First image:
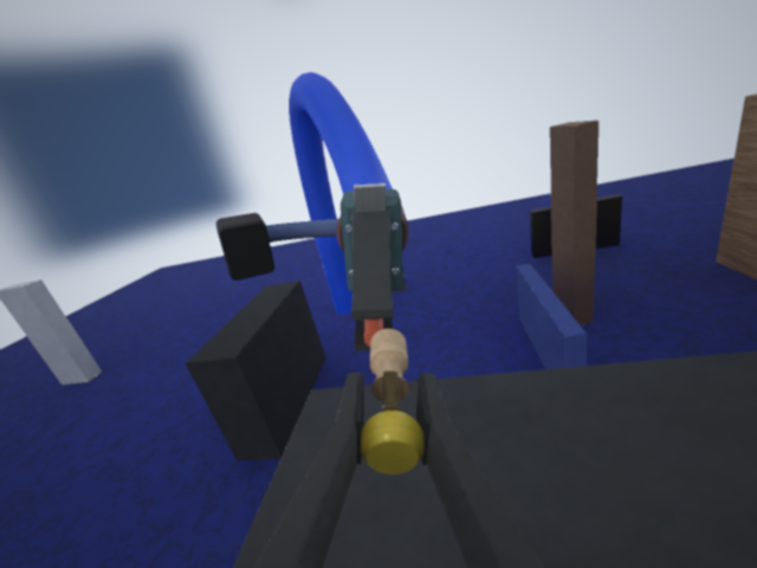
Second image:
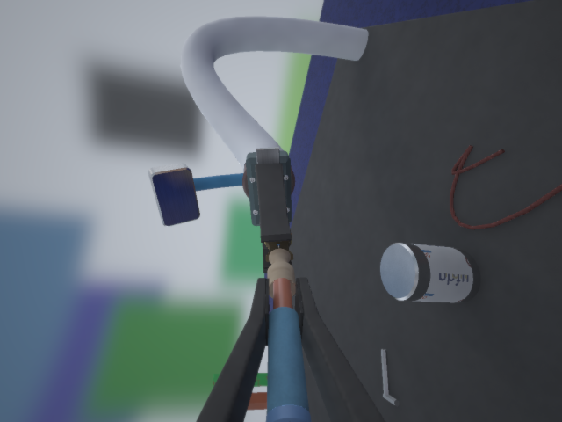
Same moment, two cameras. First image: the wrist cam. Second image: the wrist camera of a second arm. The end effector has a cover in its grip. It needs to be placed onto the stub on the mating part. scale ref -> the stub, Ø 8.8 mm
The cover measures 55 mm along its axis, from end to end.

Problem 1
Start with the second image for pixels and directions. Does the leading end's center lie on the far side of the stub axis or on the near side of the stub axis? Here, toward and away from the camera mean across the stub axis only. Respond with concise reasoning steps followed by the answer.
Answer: The second image: leading end at (282, 290), stub at (281, 284)
The first image: leading end at (388, 342), stub at (374, 339)
Let g be the gap along the axis, d the offset away from the second image's camera, and s the offset to the right in the second image
s ≈ 0.0 mm
In the second image it looks -2.9 mm out along the axis: 0.67 g - 0.74 d = -2.9
In the first image it looks 6.1 mm across the axis (right is positive): 1.0 d - 0.01 s = 6.1
Solving: g = 2.4 mm, d = 6.1 mm
So: Far side

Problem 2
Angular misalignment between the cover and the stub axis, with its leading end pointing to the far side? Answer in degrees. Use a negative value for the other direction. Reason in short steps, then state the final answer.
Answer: Leading end at (282, 290)
30 mm back along its center line: (279, 255)
If it were straight, that would be at (280, 255)
The difference has a component of 0.8 px to the near side
At about 1.32 px/mm, that's 0.8 / 1.32 = 0.6 mm
Its back end leans asin(0.6 / 30) = 1° that way, so its leading end points to the far side
So: 1
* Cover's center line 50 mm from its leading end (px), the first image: (392, 444)
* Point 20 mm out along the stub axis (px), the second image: (280, 260)
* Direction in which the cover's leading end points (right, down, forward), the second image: [0.04, 0.45, -0.89]
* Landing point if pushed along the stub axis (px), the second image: (282, 293)
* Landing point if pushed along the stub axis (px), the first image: (388, 339)

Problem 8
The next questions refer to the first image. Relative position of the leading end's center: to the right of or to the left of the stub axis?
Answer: Right
